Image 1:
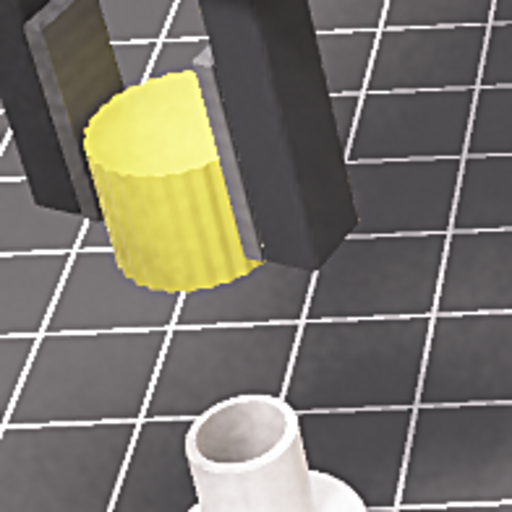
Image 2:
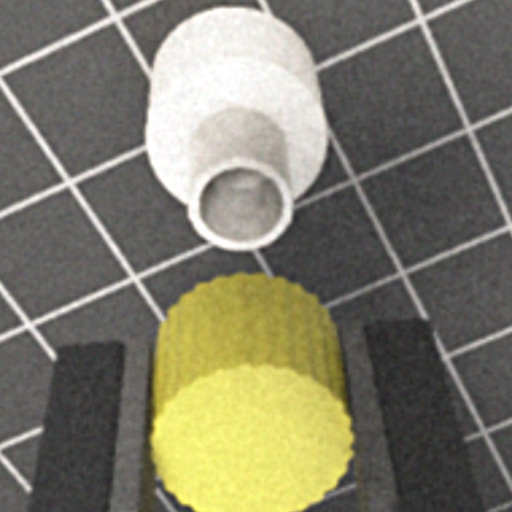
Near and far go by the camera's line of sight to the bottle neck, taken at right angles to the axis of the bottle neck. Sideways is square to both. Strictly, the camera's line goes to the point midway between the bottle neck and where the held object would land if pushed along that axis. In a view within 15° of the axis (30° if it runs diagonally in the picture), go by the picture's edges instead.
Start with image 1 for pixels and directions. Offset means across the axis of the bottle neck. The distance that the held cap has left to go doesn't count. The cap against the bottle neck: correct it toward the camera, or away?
toward the camera

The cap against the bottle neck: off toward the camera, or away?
away

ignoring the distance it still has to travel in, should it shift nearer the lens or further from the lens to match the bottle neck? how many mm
nearer the lens, 1 mm

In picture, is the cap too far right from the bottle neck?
Yes
